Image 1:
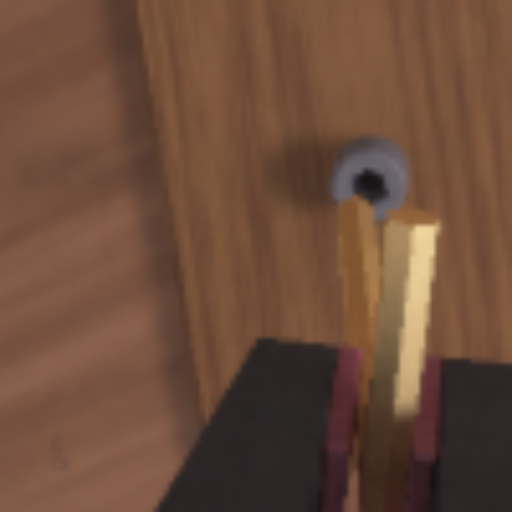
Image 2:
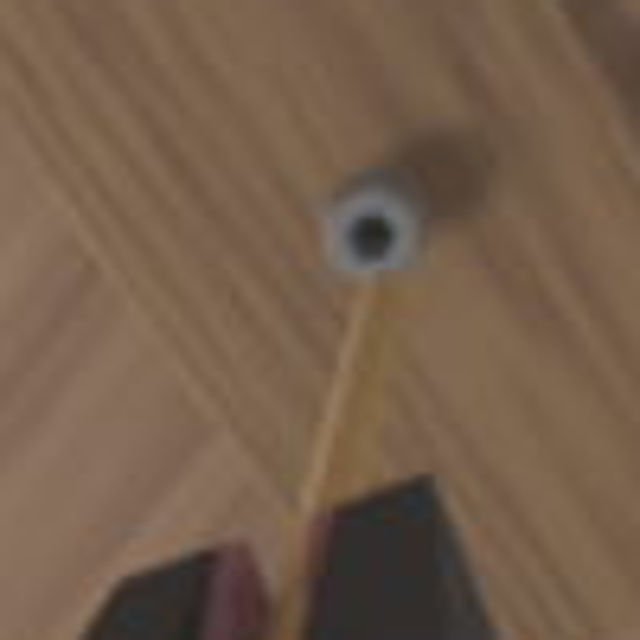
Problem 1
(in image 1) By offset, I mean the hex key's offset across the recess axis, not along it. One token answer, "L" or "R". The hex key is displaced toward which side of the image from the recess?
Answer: L
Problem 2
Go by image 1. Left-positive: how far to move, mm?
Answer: -0.9 mm
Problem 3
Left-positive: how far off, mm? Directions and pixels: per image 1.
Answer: 0.9 mm
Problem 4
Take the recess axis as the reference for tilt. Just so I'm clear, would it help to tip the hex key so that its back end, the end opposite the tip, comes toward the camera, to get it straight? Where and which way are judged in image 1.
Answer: No
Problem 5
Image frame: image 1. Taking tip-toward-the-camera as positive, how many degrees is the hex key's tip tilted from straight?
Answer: -2 degrees
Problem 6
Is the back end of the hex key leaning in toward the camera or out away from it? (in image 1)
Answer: toward
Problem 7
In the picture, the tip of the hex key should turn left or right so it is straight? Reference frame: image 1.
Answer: right
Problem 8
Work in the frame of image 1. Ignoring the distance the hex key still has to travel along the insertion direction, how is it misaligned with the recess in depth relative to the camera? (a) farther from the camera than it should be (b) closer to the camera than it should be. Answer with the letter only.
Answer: b
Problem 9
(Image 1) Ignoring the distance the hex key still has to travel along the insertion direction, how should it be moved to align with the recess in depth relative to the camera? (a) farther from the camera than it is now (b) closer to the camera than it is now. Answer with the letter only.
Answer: a
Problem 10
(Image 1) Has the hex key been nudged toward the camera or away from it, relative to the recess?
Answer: Toward it
